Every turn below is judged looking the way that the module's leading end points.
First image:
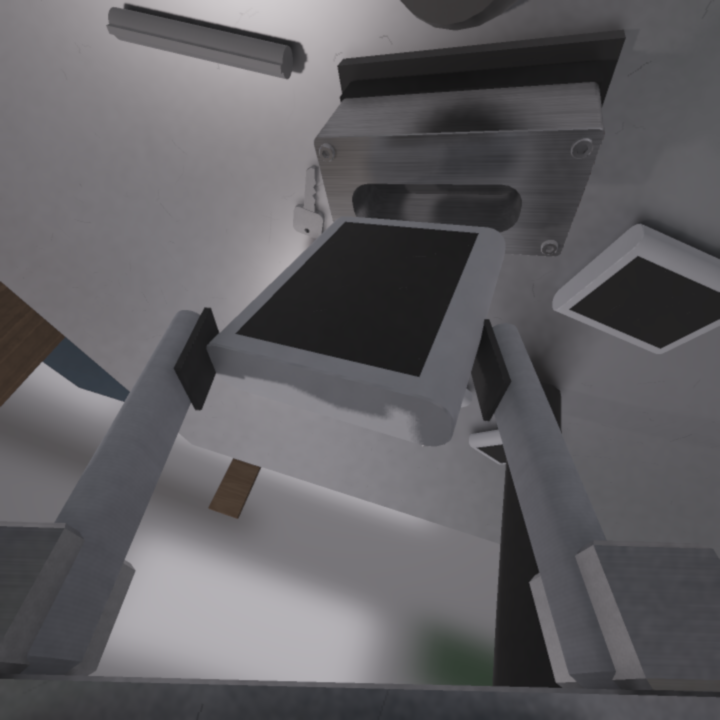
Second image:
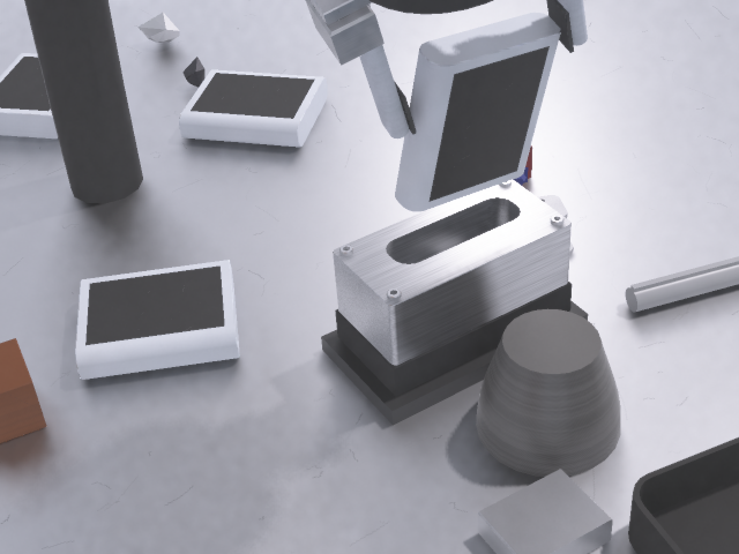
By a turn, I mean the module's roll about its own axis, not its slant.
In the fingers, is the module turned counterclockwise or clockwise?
Counterclockwise
